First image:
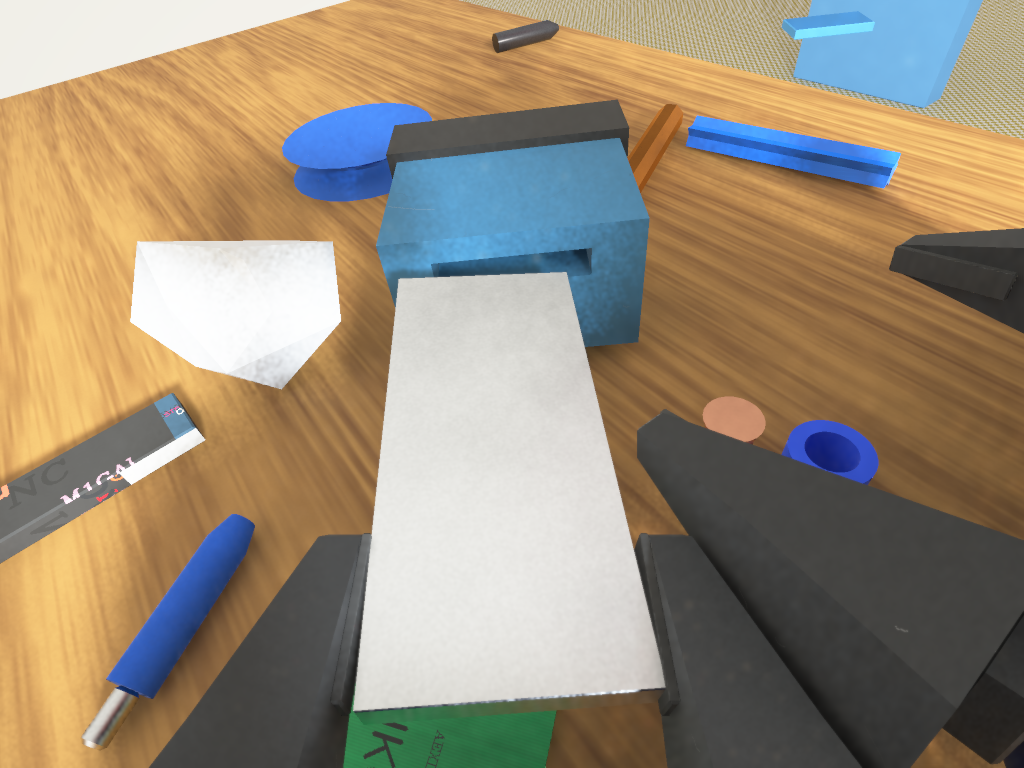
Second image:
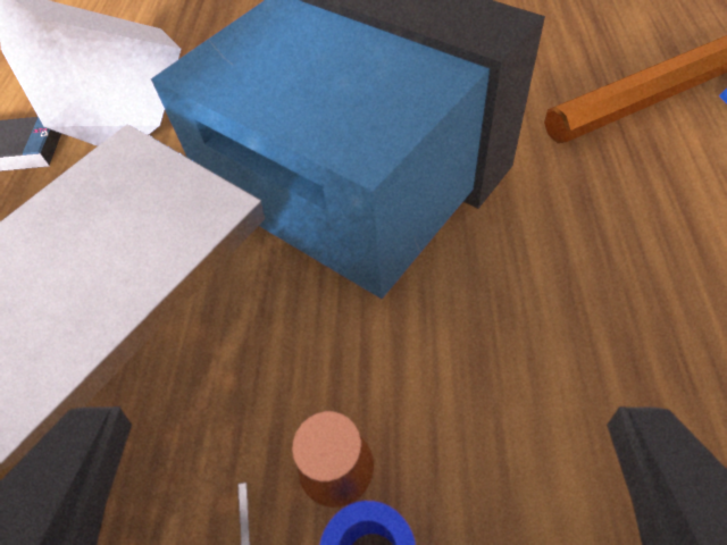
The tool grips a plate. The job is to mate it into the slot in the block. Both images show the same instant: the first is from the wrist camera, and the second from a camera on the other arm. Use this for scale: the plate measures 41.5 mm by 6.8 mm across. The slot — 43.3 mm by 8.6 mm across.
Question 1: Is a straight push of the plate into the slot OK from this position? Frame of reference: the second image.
No. Tilt the plate's back end 2° toward the top of the picture, pivoting on its tip. Turn it 6° anticlockwise, as seen from its back end. Shift the plate 8 mm toward the bottom of the picture and 2 mm toward the viewer. Then slide it straight in.
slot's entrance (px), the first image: [512, 269]
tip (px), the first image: [483, 286]
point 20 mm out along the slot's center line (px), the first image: [514, 316]
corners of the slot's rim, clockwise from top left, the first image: [430, 263], [591, 247], [591, 274], [436, 289]
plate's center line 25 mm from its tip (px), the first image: [488, 354]
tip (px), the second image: [195, 169]
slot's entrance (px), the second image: [258, 163]
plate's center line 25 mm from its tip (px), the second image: [114, 242]
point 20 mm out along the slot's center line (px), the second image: [199, 214]
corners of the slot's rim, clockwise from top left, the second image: [194, 119], [322, 186], [327, 211], [204, 144]
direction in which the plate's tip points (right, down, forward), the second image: [0.55, -0.70, 0.44]
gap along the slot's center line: 13 mm
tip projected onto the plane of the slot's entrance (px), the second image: [233, 138]
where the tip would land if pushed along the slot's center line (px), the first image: [483, 257]
